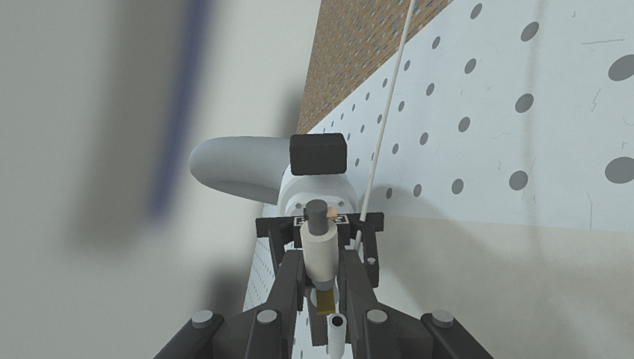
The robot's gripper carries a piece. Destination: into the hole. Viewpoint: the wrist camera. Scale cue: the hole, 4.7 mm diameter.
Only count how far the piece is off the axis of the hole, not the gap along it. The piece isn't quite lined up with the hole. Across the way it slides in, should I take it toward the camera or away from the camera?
toward
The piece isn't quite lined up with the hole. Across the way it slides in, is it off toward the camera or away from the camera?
away
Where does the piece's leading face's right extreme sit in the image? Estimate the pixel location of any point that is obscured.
(331, 311)
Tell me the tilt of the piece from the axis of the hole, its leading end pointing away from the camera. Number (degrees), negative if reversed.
-0.9
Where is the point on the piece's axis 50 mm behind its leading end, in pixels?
(317, 215)
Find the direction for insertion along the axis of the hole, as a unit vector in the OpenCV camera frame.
[0.01, 0.83, 0.56]
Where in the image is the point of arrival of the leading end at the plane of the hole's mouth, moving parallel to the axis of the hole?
(326, 318)
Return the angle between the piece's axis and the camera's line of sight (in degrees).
33.9 degrees
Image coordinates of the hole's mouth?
(337, 321)
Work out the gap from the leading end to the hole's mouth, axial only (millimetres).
4.8 mm
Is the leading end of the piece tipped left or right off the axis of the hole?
right
